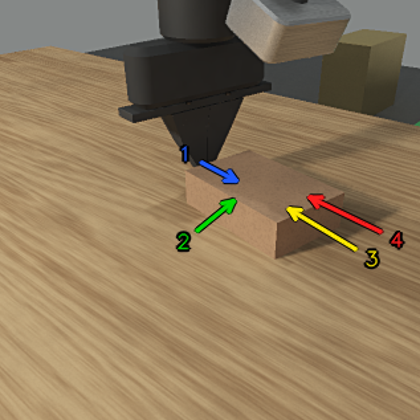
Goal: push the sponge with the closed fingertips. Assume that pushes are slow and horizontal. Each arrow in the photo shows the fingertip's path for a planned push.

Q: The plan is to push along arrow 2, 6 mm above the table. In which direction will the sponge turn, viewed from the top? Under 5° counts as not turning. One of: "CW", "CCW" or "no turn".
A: CW
